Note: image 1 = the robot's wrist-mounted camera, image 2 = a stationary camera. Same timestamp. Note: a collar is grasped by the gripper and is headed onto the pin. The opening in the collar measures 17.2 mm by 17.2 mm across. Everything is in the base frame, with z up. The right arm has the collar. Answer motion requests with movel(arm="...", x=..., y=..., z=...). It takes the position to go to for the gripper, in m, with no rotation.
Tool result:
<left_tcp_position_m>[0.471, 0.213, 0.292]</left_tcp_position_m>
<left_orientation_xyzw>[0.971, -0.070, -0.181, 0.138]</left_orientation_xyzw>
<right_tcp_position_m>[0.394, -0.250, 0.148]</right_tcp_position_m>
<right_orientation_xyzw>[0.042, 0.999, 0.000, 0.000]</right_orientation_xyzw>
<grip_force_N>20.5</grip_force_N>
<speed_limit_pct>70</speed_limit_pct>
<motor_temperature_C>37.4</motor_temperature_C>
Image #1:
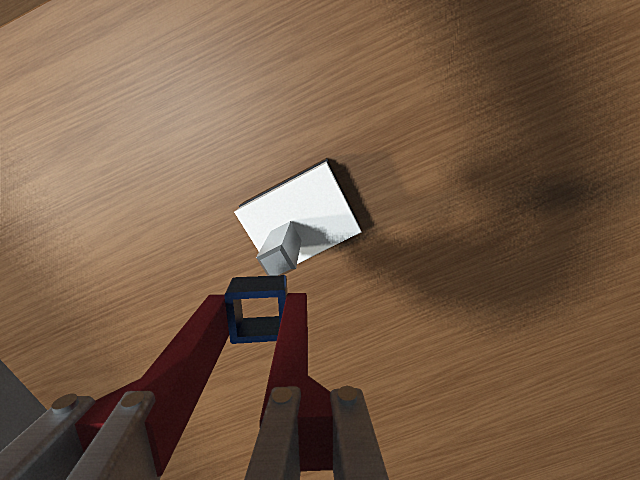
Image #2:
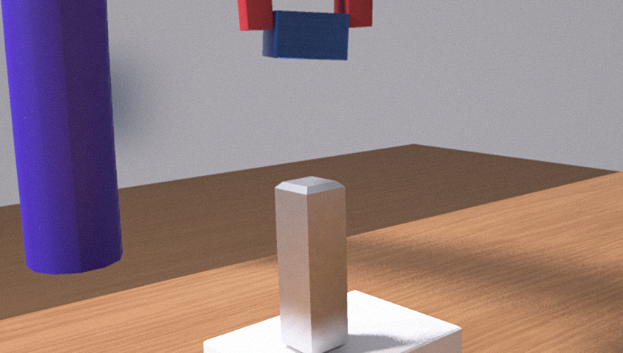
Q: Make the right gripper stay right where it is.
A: movel(arm="right", x=0.394, y=-0.250, z=0.148)
